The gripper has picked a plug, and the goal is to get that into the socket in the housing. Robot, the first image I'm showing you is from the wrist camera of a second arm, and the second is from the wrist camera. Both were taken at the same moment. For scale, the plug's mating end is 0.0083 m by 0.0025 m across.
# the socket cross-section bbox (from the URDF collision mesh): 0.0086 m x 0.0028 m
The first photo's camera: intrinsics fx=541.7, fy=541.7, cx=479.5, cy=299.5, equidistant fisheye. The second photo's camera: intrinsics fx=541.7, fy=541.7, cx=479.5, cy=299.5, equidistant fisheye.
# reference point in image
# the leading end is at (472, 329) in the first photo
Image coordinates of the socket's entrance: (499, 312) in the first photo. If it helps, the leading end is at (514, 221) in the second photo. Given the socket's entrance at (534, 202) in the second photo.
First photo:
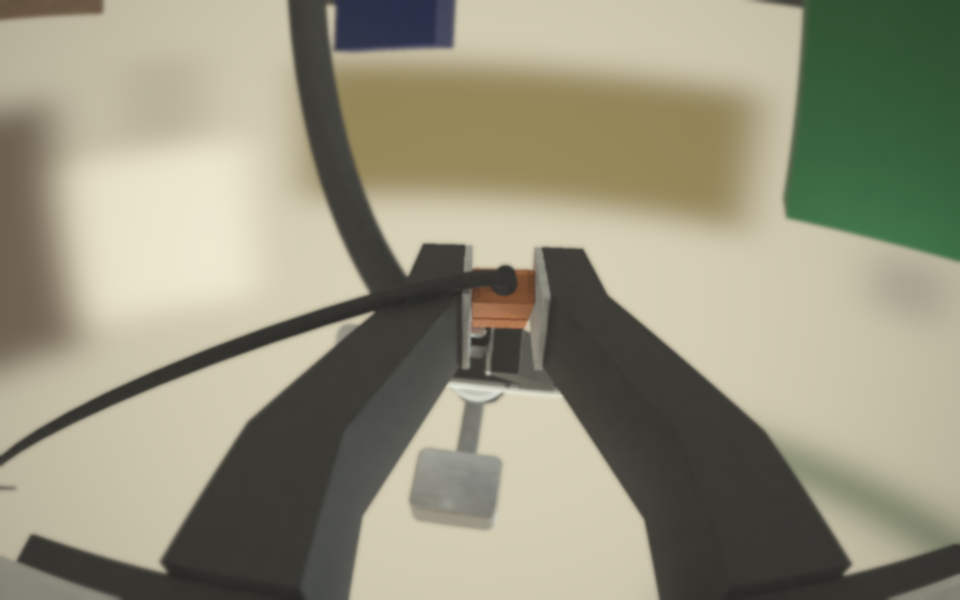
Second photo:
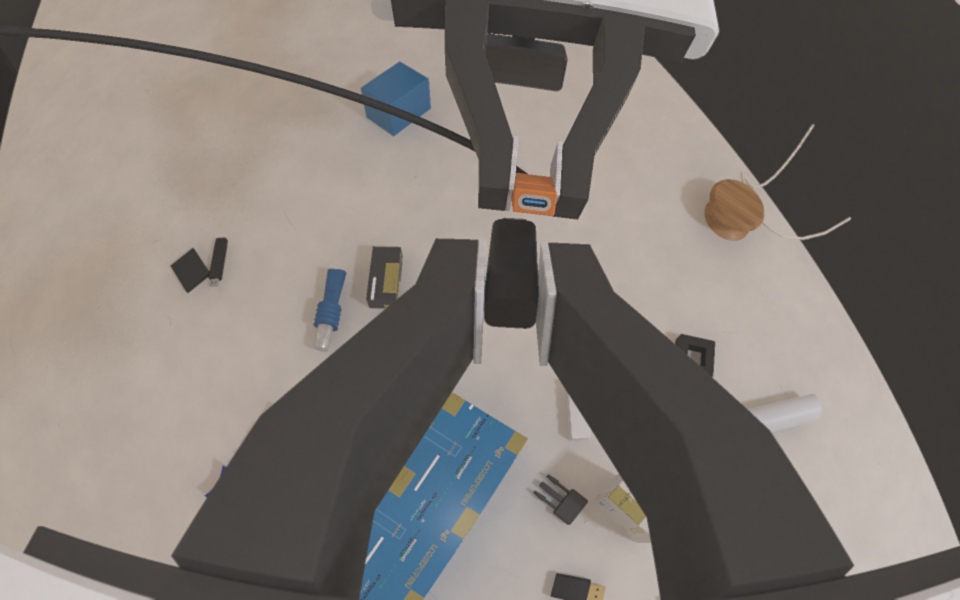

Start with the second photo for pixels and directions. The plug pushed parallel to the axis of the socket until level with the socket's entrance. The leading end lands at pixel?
(513, 201)
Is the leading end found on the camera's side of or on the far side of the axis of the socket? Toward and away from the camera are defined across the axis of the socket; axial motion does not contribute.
camera's side
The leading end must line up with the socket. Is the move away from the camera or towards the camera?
away
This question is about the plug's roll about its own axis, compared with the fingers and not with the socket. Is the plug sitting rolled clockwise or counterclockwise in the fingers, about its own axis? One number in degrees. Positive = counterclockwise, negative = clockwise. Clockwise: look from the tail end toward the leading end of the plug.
0
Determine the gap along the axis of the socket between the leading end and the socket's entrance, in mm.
21.1 mm
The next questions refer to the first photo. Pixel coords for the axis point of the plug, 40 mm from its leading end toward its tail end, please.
(471, 344)
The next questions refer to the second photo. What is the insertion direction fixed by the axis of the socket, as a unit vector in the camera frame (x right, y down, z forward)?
[0.05, -0.45, 0.89]
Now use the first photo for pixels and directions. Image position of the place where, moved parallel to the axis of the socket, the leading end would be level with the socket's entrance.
(472, 310)
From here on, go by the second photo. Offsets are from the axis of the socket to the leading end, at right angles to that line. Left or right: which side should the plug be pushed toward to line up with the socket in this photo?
right
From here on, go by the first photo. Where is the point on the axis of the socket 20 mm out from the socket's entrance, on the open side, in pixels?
(495, 330)
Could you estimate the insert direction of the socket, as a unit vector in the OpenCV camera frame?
[0.01, -0.28, -0.96]
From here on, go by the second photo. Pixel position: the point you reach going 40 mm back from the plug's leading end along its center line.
(511, 293)
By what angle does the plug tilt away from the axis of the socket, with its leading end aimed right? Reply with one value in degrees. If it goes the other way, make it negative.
2
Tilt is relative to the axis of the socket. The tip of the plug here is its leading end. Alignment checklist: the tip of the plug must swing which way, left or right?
left
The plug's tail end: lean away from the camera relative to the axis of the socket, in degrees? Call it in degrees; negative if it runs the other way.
5
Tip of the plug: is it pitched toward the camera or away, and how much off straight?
Toward, 5°
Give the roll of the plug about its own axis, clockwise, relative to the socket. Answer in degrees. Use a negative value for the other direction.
-4
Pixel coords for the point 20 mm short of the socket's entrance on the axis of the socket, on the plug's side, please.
(537, 222)
